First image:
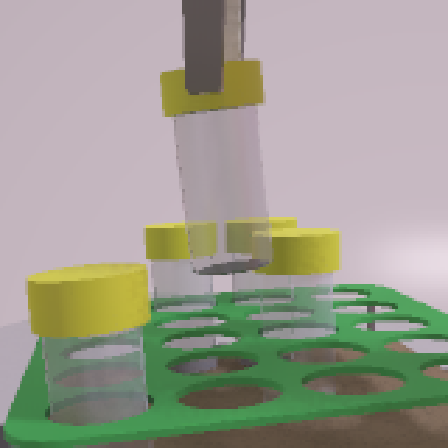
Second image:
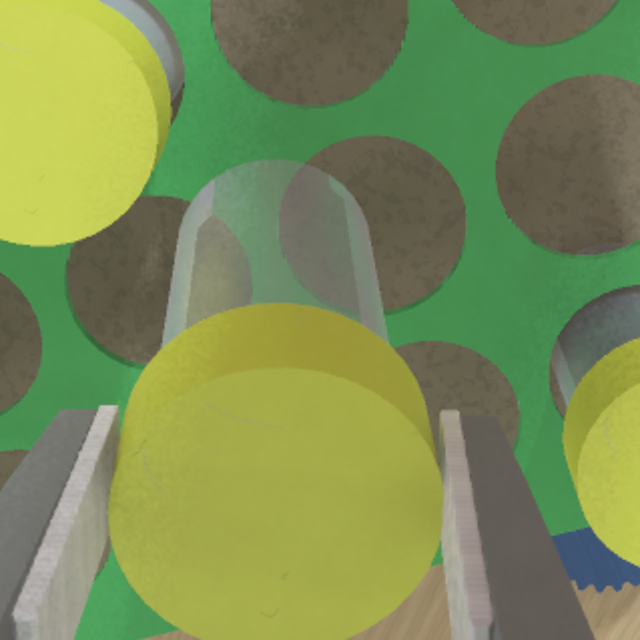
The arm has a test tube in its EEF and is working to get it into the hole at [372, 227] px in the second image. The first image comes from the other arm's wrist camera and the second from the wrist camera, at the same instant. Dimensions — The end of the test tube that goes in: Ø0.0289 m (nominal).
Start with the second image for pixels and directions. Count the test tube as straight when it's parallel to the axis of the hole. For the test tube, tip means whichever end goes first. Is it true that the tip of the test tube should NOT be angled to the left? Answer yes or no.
yes

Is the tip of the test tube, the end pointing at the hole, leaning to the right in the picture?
No

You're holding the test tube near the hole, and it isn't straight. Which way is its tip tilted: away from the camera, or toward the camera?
toward

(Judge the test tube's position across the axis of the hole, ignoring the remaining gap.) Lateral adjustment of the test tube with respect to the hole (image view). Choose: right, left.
Right

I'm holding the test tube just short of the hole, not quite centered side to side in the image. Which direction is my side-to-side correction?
Rightward.

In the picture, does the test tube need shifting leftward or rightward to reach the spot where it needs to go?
It needs shifting rightward.

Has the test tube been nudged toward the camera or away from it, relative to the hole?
Toward it

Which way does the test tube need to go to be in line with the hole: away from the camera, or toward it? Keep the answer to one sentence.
It needs to go away from the camera.
